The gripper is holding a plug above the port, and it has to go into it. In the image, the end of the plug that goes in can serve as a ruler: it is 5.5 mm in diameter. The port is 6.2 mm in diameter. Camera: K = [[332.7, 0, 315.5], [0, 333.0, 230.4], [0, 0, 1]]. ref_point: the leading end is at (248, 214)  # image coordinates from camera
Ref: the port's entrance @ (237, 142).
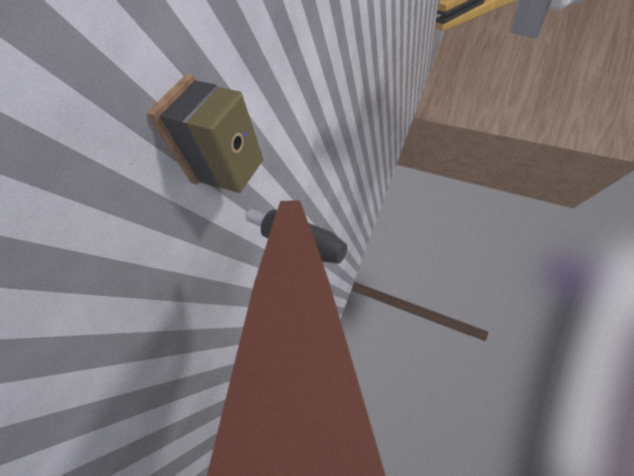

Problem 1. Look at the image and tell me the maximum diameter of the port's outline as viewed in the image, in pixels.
15 px

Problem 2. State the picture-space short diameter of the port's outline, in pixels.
8 px

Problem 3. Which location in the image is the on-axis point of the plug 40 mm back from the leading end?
(333, 250)

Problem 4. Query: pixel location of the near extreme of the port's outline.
(233, 141)

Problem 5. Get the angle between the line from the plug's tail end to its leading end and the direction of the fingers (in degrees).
53°

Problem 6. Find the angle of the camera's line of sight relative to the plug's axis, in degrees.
54°

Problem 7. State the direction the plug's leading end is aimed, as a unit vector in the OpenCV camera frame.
[-0.84, -0.34, 0.42]

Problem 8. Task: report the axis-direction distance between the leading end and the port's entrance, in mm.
17.3 mm

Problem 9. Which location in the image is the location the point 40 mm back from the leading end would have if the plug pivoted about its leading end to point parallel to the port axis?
(339, 245)

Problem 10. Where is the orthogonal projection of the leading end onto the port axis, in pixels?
(272, 152)

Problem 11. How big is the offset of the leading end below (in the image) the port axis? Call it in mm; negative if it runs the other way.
27.2

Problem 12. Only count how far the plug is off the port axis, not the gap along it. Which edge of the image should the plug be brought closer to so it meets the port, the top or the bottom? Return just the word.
top

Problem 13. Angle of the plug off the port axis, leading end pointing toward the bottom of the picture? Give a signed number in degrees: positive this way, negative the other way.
-2

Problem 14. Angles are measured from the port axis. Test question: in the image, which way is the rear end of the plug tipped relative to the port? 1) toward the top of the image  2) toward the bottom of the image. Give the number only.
2

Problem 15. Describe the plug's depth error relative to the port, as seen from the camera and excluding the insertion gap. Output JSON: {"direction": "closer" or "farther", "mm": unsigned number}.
{"direction": "closer", "mm": 4.6}

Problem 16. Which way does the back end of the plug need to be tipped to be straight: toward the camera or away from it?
The back end needs to be tipped away from the camera.

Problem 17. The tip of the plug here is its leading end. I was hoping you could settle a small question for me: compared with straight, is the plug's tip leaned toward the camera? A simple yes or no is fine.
No
